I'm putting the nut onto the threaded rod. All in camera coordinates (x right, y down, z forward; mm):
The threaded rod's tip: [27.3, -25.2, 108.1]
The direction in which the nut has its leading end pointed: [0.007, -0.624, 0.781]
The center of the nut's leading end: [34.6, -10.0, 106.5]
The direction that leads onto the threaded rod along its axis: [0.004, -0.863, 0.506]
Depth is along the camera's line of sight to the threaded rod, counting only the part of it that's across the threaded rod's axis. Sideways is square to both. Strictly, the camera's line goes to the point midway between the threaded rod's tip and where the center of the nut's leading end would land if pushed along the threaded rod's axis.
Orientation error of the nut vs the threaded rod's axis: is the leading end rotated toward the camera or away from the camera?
away
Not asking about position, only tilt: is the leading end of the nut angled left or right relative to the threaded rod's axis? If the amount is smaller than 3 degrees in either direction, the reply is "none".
left
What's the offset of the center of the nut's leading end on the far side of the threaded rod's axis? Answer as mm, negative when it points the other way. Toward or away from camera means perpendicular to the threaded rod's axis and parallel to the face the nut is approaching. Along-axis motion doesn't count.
8.4
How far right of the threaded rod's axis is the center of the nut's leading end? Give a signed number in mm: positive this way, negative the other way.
4.7
